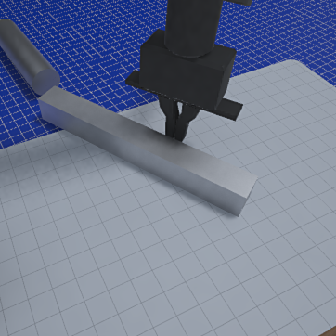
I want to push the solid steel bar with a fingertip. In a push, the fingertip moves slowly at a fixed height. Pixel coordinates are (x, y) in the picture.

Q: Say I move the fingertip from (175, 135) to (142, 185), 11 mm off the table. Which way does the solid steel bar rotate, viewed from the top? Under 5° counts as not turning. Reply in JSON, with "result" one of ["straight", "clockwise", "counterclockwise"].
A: {"result": "clockwise"}
